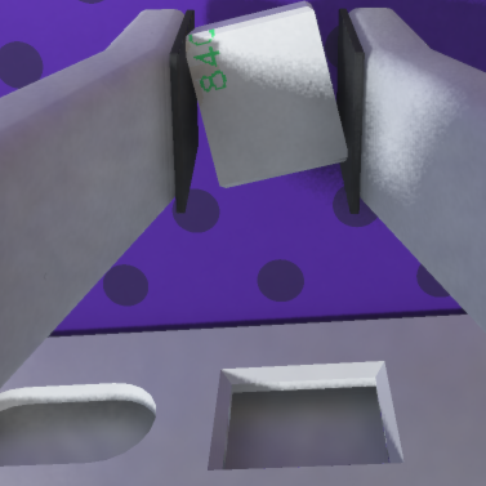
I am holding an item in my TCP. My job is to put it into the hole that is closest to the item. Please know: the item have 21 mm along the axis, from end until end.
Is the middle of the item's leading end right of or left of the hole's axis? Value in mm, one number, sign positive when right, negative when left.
0.9

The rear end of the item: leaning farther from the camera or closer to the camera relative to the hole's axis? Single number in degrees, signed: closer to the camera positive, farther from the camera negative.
-7

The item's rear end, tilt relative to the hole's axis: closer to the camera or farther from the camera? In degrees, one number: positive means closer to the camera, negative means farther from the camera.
-7

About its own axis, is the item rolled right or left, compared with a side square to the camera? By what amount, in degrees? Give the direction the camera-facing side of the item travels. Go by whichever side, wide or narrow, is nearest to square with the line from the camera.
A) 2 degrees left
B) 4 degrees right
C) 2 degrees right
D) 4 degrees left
D

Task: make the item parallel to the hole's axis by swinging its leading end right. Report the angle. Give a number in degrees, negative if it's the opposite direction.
-8

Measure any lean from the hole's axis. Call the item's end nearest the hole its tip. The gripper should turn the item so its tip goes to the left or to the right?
So the tip goes to the left.
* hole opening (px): (303, 411)
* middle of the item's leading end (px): (284, 163)
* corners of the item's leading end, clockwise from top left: (231, 165), (338, 140), (344, 161), (226, 188)
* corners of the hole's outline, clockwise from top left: (230, 375), (374, 368), (389, 453), (221, 460)
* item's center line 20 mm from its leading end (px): (250, 26)
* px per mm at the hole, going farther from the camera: 4.6
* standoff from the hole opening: 40.4 mm
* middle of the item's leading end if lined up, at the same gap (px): (278, 164)
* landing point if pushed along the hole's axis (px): (309, 410)
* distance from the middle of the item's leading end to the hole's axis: 0.9 mm
